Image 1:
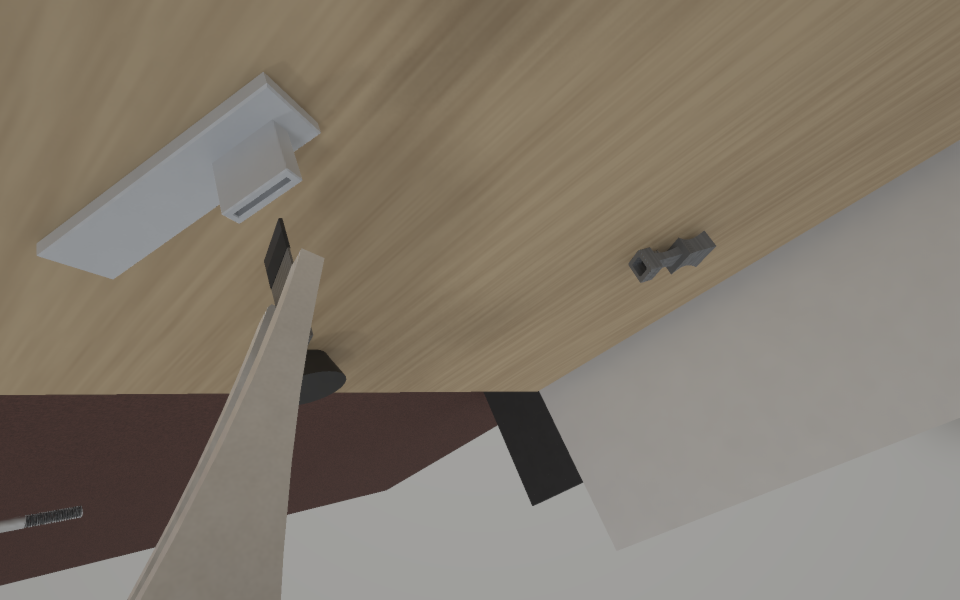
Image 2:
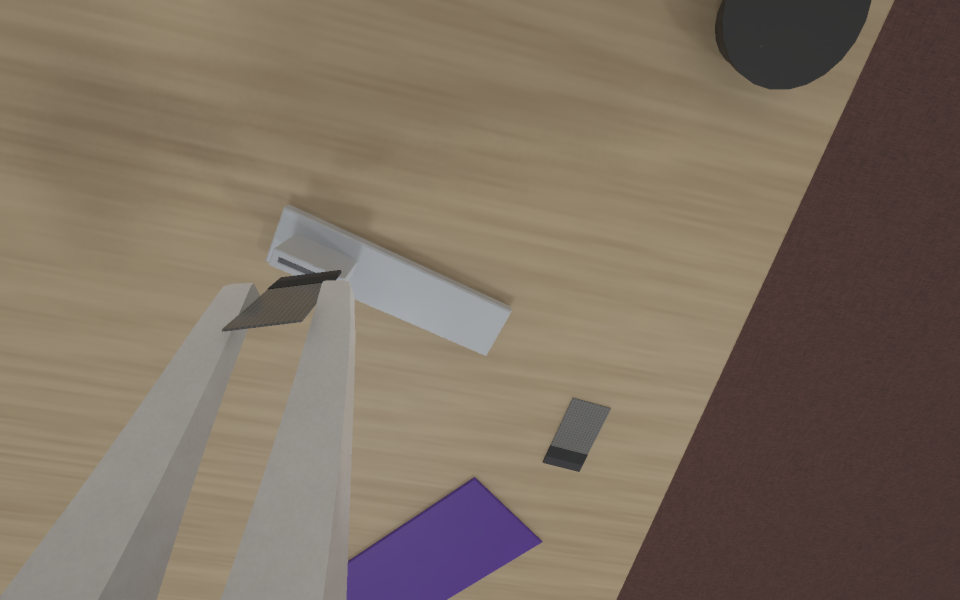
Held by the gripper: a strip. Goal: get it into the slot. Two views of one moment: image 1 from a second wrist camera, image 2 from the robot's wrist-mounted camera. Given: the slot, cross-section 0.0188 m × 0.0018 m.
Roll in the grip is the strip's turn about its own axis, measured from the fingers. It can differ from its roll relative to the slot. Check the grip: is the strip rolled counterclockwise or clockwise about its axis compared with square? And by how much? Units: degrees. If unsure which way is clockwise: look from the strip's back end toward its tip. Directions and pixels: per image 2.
counterclockwise, 6°

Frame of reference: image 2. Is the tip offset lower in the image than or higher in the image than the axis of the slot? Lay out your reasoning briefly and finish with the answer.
Tip at (311, 275), slot at (306, 271)
Gap along the axis ≈ 10.6 mm
Pushed straight in, it lands at (321, 264)
Its miss has a component of 7.3 px up in the image
Scale that way ≈ 3.04 px/mm
Offset = 7.3 / 3.04 = 2.4 mm
=> higher

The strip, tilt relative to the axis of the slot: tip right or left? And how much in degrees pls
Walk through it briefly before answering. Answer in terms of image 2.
Tip at (311, 275)
30 mm back along its center line: (271, 315)
If it were straight, that would be at (271, 315)
The difference has a component of 0.0 px left
At about 4.31 px/mm, that's 0.0 / 4.31 = 0.0 mm
Its back end leans asin(0.0 / 30) = 0° that way
=> 0°

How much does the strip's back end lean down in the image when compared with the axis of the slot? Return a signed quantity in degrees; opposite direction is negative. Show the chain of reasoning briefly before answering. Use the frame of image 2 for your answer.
Tip at (311, 275)
30 mm back along its center line: (271, 315)
If it were straight, that would be at (271, 315)
The difference has a component of 0.0 px down in the image
At about 3.97 px/mm, that's 0.0 / 3.97 = 0.0 mm
Its back end leans asin(0.0 / 30) = 0° that way
=> 0

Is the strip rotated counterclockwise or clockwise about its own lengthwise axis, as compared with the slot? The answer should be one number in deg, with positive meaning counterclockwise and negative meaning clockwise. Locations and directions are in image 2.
+34

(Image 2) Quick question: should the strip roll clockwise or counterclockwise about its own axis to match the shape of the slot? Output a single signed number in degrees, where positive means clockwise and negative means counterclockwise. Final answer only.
+34
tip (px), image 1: (272, 240)
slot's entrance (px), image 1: (262, 198)
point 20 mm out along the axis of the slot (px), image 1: (277, 255)
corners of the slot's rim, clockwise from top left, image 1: (233, 214), (286, 177), (291, 181), (239, 217)
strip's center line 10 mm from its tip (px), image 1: (280, 269)
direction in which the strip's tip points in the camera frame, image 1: [-0.38, -0.82, 0.42]
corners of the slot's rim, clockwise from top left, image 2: (278, 256), (335, 281), (333, 286), (276, 261)
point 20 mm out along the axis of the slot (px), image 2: (283, 294)
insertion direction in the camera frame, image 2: [-0.03, -0.37, 0.93]
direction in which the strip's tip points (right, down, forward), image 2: [-0.03, -0.37, 0.93]
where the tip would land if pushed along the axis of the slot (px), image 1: (265, 211)
